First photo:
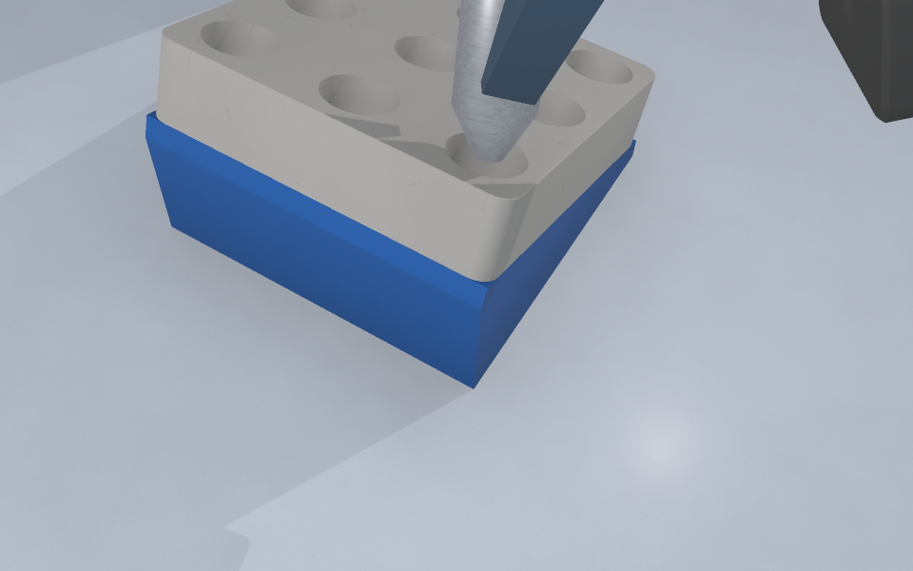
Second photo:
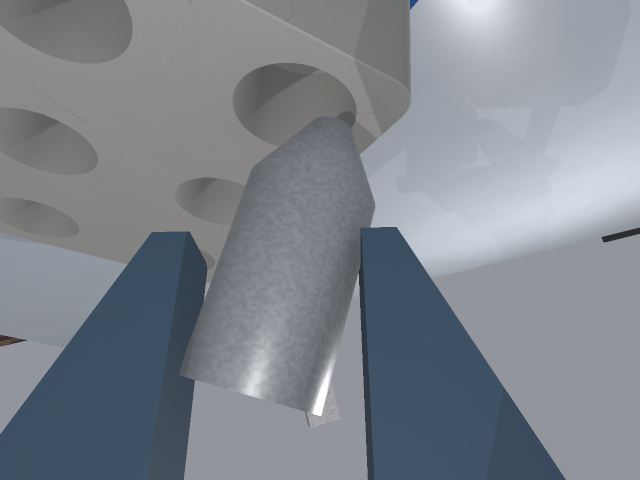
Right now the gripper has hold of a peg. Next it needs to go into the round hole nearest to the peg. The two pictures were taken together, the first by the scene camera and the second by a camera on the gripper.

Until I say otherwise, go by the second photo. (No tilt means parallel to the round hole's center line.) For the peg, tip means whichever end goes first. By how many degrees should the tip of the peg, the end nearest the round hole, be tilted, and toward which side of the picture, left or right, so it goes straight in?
10.7° to the left
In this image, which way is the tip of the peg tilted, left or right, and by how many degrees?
Right, 10.7 degrees
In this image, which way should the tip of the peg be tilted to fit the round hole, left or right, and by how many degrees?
Left, 10.7 degrees
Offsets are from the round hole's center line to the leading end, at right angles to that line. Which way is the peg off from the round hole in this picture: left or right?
right
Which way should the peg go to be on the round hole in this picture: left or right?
left
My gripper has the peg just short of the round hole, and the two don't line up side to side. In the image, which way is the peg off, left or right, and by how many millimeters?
Right, 8 mm
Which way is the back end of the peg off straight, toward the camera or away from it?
Away from the camera, by 7.8°.
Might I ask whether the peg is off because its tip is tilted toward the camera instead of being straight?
Yes
